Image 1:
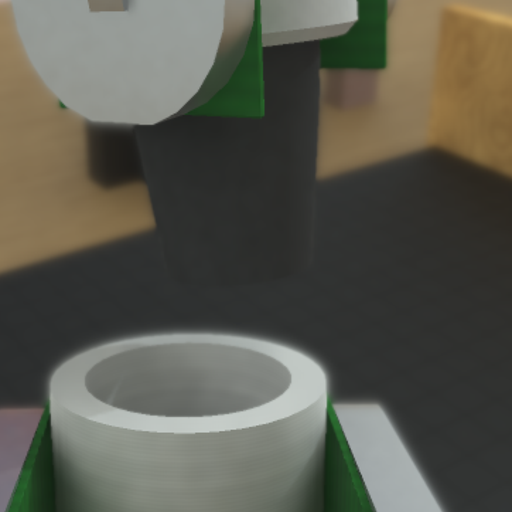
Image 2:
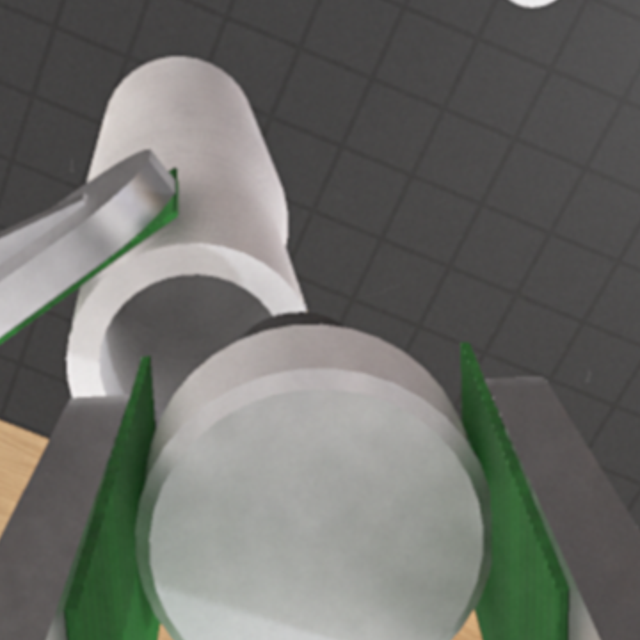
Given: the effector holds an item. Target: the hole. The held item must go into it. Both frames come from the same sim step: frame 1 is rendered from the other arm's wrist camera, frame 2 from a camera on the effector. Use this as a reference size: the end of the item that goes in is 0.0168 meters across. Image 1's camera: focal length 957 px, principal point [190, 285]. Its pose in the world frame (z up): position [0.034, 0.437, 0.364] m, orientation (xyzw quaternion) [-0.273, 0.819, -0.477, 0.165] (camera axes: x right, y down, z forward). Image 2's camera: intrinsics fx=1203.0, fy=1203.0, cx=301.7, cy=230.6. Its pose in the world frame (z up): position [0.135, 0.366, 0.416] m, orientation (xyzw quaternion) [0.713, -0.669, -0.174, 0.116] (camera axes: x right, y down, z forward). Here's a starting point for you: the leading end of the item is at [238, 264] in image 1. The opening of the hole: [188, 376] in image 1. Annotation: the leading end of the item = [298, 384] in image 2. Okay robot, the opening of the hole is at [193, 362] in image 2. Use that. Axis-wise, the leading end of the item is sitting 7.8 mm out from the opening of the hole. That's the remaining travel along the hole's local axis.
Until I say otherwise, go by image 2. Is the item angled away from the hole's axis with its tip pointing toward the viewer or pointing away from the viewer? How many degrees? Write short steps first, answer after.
Tip at [298, 384]
30 mm back along its center line: [316, 537]
If it were straight, that would be at [346, 560]
The difference has a component of 27.0 px toward the viewer
At about 13.45 px/mm, that's 27.0 / 13.45 = 2.0 mm
Its rear end leans asin(2.0 / 30) = 4° that way, so its tip points away from the viewer
Answer: 4 degrees away

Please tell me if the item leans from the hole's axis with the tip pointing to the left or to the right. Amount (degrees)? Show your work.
Tip at [298, 384]
30 mm back along its center line: [316, 537]
If it were straight, that would be at [346, 560]
The difference has a component of 26.3 px to the left
At about 15.17 px/mm, that's 26.3 / 15.17 = 1.7 mm
Its rear end leans asin(1.7 / 30) = 3° that way, so its tip points to the right
Answer: 3 degrees right

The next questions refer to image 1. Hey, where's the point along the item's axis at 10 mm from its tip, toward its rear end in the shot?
[229, 156]

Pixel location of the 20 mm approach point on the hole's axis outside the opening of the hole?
[184, 142]

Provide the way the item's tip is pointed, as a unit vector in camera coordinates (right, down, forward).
[0.10, 0.95, 0.28]

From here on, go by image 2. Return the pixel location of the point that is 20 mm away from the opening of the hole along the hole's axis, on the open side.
[198, 456]

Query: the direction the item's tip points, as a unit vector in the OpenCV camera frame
[-0.04, -0.21, 0.98]

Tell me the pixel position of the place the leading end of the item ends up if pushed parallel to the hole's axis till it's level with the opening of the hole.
[289, 352]

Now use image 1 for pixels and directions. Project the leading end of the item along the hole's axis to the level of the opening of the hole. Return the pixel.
[238, 345]

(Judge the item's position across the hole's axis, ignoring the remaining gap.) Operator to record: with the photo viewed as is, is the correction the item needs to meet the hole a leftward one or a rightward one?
Leftward

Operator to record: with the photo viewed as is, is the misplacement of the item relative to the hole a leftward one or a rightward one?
Rightward
